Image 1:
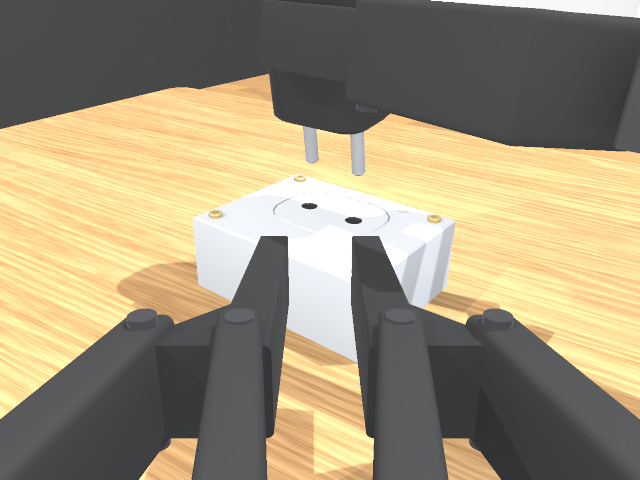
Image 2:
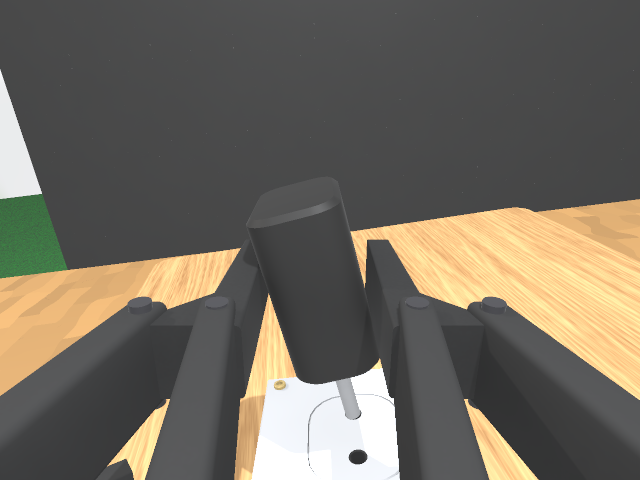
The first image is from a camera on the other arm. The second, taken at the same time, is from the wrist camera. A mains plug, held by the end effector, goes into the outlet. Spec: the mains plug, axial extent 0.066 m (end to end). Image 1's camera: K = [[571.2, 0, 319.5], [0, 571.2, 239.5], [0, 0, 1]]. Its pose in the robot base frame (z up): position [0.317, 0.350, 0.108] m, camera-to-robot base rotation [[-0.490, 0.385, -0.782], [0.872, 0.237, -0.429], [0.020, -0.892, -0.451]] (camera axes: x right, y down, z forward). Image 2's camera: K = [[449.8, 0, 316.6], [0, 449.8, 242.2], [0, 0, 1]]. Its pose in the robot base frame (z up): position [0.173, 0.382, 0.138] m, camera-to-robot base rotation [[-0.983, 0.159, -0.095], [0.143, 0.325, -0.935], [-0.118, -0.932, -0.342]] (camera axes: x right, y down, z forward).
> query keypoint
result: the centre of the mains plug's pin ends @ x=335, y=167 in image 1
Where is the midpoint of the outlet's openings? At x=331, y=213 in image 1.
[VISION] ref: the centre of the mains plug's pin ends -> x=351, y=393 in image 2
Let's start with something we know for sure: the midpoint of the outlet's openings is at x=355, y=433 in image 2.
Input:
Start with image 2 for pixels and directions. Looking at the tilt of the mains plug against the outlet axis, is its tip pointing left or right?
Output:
Right
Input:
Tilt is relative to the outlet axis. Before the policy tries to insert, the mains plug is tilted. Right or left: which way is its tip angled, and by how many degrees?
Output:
Right, 8 degrees
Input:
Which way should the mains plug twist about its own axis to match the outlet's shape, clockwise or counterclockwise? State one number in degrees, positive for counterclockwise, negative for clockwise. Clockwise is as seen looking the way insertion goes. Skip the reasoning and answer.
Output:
0
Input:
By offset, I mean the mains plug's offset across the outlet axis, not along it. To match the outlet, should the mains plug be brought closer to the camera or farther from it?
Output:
Farther
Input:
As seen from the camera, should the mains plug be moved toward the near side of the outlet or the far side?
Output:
far
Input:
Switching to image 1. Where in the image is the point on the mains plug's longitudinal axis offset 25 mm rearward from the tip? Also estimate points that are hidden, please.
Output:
x=330, y=94
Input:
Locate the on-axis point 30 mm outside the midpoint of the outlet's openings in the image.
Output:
x=333, y=128
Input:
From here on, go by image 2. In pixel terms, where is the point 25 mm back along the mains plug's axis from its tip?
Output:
x=331, y=326
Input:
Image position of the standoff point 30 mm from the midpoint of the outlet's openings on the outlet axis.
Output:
x=346, y=356
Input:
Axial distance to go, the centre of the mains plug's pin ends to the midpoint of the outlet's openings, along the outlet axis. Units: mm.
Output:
16.9 mm
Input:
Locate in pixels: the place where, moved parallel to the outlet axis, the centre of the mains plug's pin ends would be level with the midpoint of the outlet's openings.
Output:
x=356, y=436
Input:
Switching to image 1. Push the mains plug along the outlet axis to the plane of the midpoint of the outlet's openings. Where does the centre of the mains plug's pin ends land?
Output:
x=333, y=213
